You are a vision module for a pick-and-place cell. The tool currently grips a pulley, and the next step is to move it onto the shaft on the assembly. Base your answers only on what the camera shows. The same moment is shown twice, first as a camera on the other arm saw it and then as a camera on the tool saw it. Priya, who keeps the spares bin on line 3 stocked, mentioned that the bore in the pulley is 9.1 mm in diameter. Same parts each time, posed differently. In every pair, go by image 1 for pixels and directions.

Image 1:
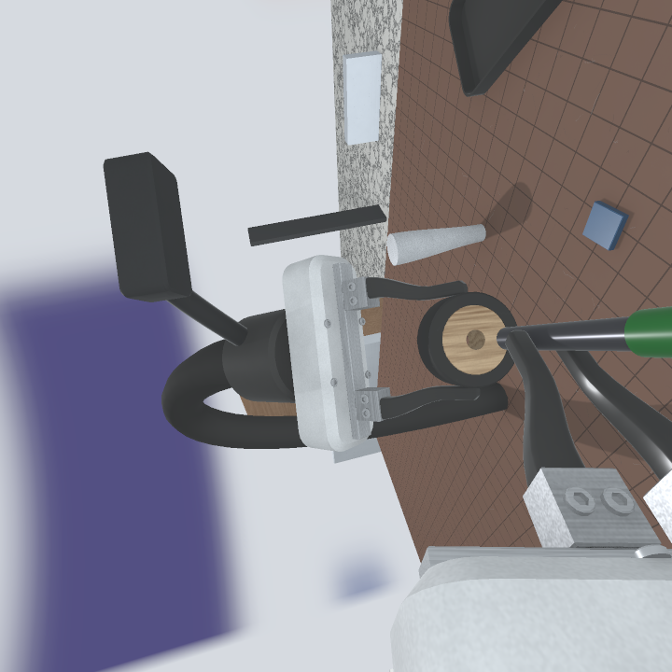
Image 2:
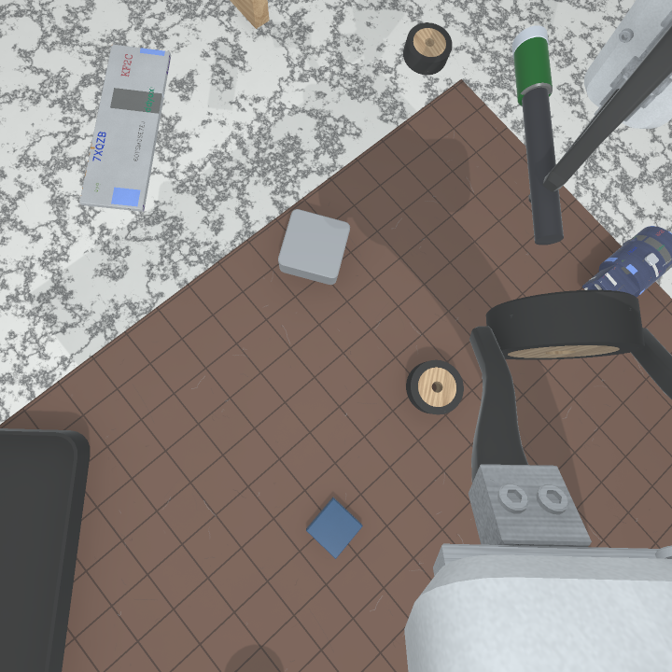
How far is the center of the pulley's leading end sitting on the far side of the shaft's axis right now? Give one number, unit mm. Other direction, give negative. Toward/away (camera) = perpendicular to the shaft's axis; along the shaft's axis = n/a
0.0

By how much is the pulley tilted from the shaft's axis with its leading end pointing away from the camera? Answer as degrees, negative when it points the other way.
0

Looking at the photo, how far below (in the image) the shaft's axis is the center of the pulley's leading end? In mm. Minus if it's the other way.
0.0

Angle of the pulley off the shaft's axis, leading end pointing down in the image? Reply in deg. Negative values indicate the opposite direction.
0

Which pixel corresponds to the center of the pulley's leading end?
[475, 339]

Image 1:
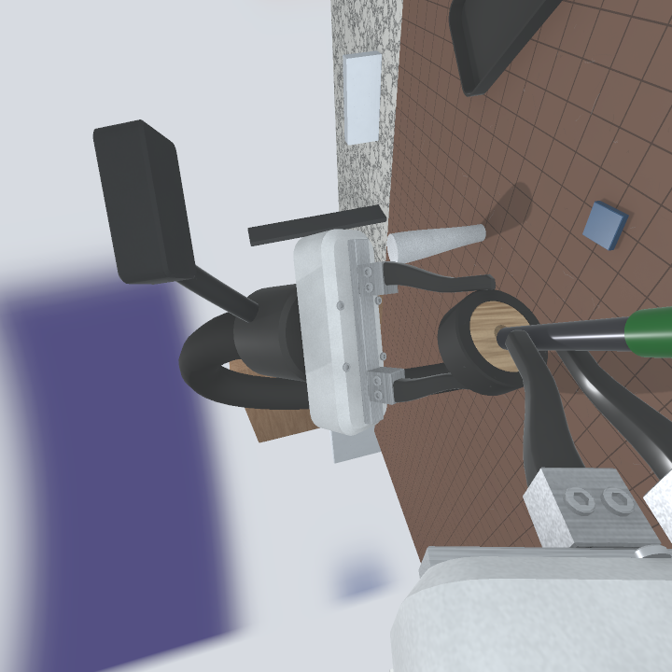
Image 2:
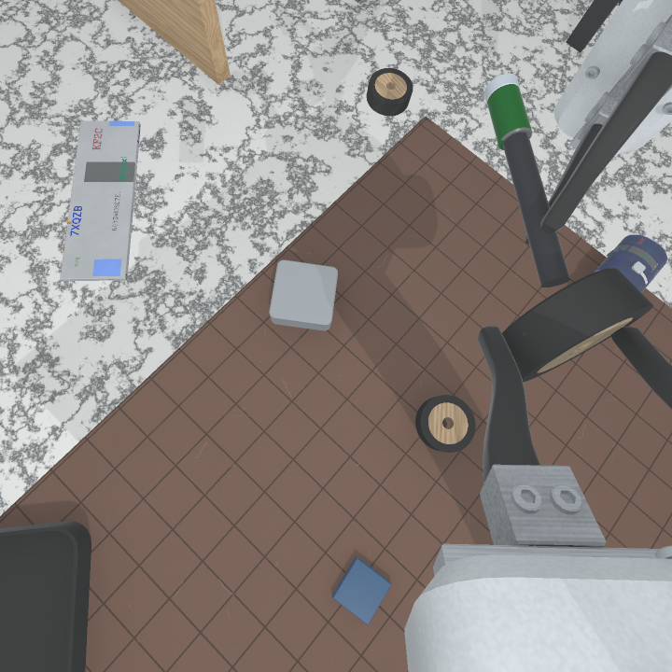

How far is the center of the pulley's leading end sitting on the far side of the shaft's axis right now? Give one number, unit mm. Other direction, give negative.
+4.0

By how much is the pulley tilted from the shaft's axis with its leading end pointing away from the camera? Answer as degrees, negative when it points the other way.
+9

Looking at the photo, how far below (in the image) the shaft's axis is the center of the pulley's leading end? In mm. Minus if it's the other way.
-1.5

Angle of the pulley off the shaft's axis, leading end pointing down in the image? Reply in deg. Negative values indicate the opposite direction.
-20

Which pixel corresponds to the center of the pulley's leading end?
[503, 335]
